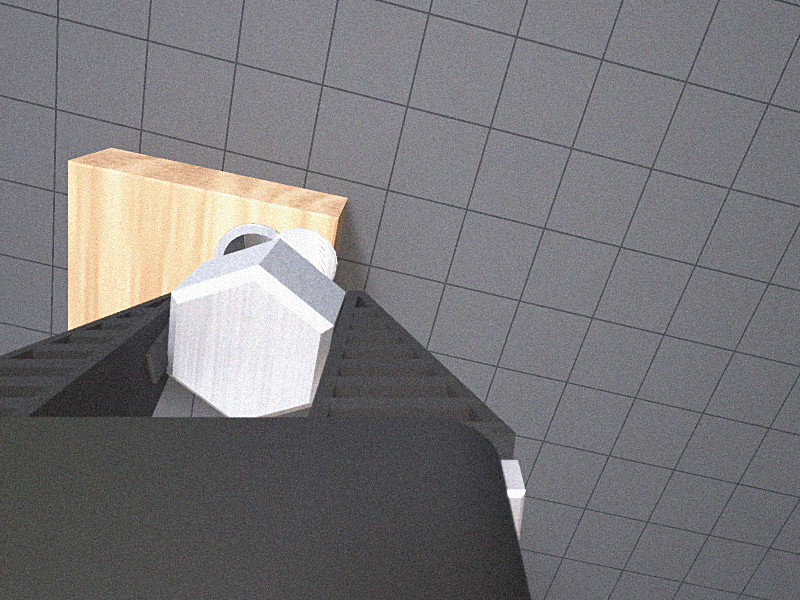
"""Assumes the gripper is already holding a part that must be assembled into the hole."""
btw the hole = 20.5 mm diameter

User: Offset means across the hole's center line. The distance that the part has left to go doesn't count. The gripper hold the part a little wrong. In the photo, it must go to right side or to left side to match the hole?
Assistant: Left side

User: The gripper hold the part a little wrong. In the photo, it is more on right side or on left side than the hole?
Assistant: Right side

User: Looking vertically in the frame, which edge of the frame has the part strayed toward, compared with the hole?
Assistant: The top edge

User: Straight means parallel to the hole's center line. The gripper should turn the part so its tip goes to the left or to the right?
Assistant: So the tip goes to the left.

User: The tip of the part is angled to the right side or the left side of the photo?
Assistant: It is angled to the right side.

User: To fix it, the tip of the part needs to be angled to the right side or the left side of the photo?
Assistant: It needs to be angled to the left side.
